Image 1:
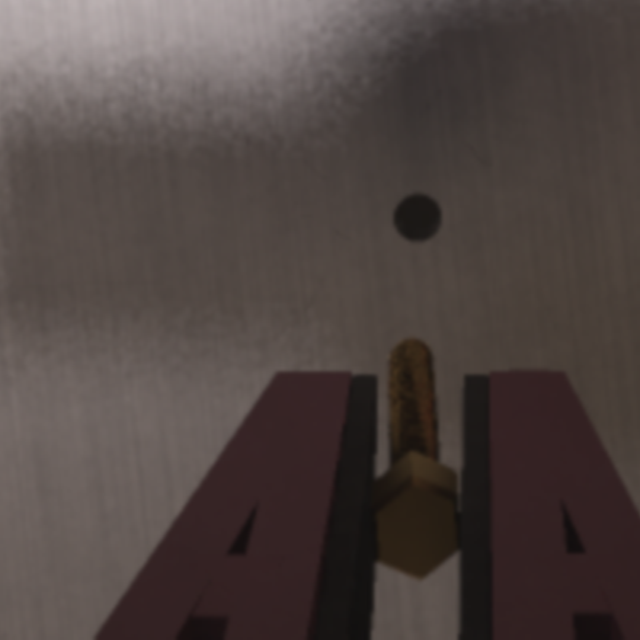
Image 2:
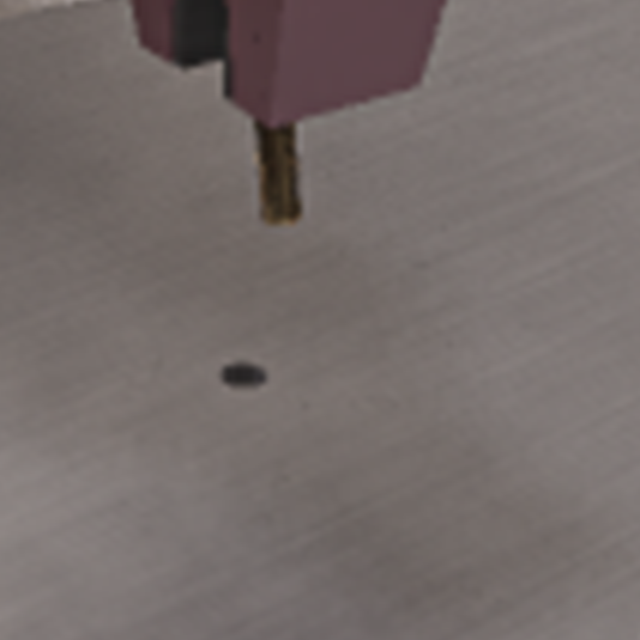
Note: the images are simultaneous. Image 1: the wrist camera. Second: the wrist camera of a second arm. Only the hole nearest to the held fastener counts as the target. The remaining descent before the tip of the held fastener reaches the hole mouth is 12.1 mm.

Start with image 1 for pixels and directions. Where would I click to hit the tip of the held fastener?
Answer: (410, 360)
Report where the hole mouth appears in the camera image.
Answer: (417, 218)
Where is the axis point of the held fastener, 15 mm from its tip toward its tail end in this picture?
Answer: (416, 508)
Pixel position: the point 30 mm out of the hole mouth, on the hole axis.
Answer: (391, 517)
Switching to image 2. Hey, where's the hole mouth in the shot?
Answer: (243, 375)
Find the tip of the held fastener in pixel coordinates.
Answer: (281, 218)
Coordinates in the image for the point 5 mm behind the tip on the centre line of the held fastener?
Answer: (277, 155)
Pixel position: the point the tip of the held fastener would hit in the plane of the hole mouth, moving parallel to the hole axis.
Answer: (275, 364)
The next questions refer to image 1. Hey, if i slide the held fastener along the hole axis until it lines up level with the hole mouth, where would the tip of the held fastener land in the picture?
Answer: (419, 258)
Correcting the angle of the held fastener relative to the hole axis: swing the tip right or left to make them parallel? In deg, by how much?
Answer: right, 3°
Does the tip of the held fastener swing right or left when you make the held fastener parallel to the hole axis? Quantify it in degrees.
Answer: right, 3°
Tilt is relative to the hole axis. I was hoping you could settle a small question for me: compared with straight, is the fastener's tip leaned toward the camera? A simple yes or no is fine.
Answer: No
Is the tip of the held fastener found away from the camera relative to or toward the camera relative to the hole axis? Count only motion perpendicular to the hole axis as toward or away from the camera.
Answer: away
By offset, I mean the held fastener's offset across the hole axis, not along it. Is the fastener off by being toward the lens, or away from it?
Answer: Away from the lens, 3 mm.
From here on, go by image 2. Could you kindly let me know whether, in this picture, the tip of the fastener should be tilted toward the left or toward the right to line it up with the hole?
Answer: The tip should be tilted toward the left.
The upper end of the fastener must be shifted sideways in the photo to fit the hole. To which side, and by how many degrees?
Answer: Right, 6°
